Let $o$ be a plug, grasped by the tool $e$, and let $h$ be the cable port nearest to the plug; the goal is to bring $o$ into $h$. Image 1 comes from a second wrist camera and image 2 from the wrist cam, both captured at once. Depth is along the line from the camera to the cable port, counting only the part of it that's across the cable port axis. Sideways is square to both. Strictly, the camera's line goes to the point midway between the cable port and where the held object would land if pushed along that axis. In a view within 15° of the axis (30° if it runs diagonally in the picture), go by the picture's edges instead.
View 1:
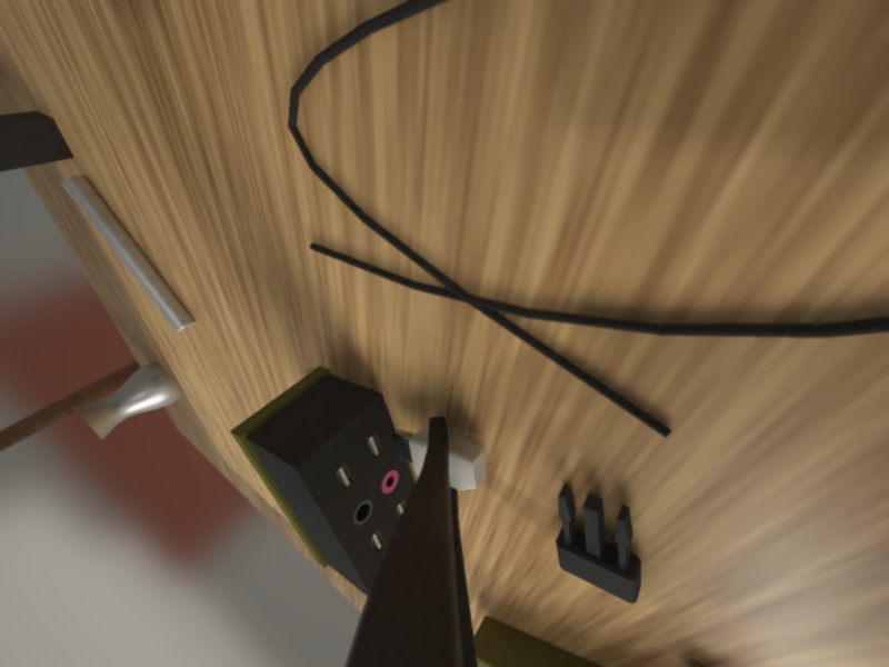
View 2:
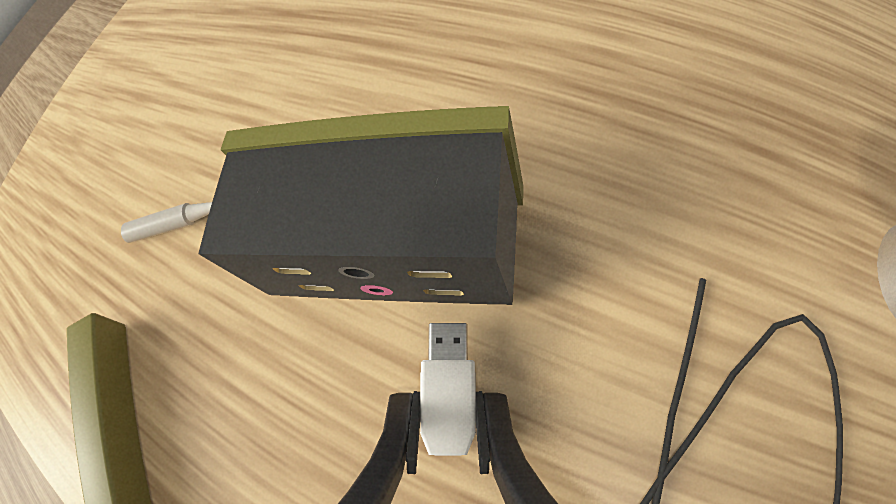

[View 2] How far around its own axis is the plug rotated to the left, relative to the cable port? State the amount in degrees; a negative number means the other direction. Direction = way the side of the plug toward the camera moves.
-13

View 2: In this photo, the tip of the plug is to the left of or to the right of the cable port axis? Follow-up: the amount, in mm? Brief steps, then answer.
Leading end at (448, 324), cable port at (443, 292)
Gap along the axis ≈ 8.0 mm
Pushed straight in, it lands at (450, 297)
Its miss has a component of 7.6 px to the right
Scale that way ≈ 3.53 px/mm
Offset = 7.6 / 3.53 = 2.2 mm
Answer: 2.2 mm right

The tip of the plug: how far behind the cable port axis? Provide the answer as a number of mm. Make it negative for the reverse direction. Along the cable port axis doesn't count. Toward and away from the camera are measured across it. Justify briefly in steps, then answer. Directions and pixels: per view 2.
View 2: leading end at (448, 324), cable port at (443, 292)
View 1: leading end at (398, 443), cable port at (375, 447)
Let g be the gap along the axis, d the offset away from view 2's camera, and s the offset to the right in view 2
s ≈ 2.1 mm
In view 2 it looks 8.9 mm out along the axis: 0.96 g + 0.27 d = 8.9
In view 1 it looks -4.6 mm across the axis (down is positive): -0.73 d - 0.68 s = -4.6
Solving: g = 8.0 mm, d = 4.3 mm
Answer: 4.3
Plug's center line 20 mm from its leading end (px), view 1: (439, 456)
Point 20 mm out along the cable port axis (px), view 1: (414, 465)
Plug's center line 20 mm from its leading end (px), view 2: (448, 394)
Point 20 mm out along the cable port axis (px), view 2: (436, 363)
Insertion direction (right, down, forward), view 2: [0.09, -0.93, 0.35]
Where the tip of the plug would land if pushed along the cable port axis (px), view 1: (383, 437)
